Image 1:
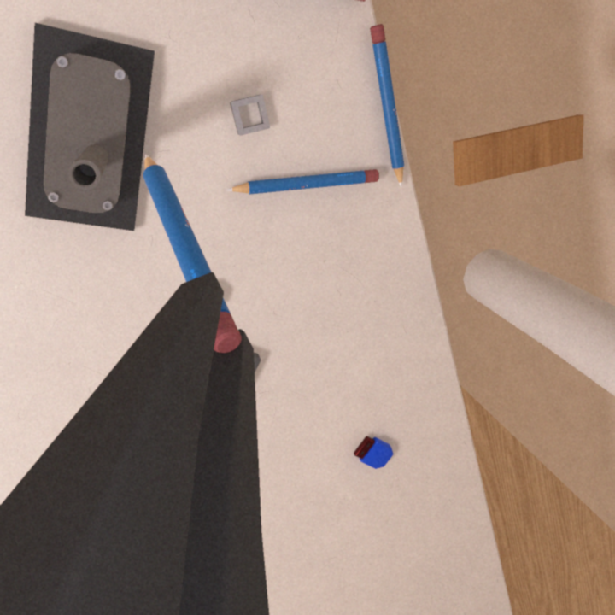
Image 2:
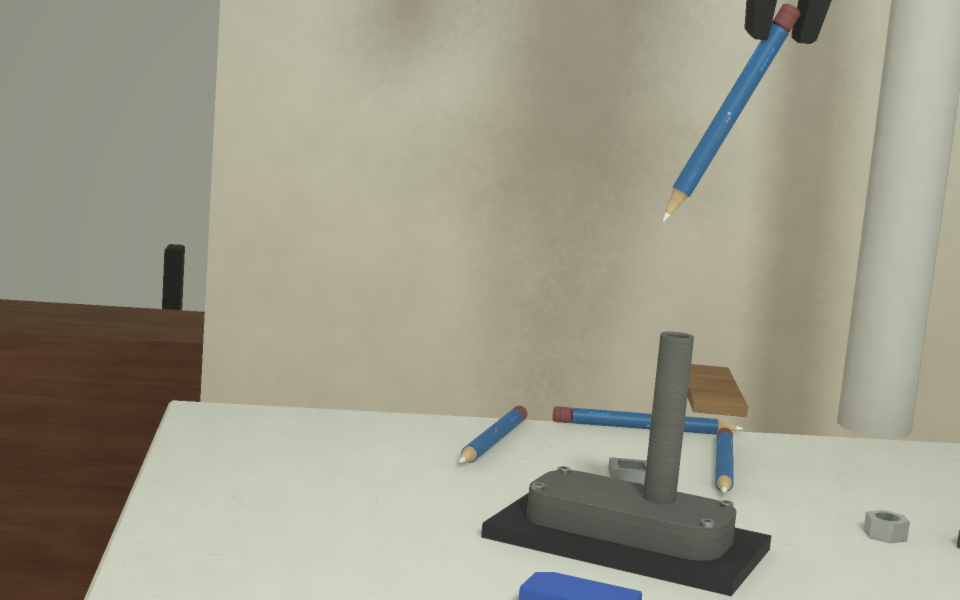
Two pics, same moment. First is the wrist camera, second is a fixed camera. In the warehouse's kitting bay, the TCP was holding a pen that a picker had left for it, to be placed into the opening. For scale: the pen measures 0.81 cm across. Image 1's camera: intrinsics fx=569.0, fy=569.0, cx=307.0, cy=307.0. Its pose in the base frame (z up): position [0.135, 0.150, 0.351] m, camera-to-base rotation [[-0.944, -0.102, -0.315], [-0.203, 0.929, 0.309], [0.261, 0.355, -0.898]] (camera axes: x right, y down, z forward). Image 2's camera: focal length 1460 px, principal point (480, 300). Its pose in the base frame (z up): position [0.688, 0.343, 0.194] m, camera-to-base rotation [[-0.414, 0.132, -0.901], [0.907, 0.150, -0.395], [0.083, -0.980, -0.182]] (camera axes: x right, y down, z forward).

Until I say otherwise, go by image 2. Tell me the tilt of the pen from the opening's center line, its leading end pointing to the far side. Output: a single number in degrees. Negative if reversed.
-9
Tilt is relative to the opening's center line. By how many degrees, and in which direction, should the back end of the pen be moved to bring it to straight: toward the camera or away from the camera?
9°, toward the camera
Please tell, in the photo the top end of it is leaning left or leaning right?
right
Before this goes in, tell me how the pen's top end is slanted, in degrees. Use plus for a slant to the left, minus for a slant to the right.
-25°
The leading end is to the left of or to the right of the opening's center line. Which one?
left
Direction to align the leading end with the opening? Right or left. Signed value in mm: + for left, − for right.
-10
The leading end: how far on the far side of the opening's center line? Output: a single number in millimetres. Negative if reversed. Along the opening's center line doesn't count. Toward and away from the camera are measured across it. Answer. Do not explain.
27
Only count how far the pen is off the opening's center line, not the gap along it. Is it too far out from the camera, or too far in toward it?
Too far out from the camera, 27 mm.
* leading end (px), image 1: (146, 155)
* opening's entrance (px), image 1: (84, 175)
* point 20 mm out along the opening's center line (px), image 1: (80, 182)
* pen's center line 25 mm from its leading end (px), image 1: (162, 193)
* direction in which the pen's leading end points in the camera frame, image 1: [-0.40, -0.68, 0.61]
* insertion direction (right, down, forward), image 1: [-0.26, -0.36, 0.90]
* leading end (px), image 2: (663, 220)
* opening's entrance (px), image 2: (677, 335)
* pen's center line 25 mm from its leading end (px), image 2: (696, 166)
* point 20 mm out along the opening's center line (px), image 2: (682, 284)
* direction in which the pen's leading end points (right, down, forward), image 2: [-0.51, 0.86, 0.08]
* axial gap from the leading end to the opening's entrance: 40 mm
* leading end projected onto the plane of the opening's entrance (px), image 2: (653, 319)
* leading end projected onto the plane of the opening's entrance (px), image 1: (145, 144)
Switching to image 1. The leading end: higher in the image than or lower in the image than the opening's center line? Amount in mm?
12 mm higher
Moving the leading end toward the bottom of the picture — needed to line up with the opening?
yes
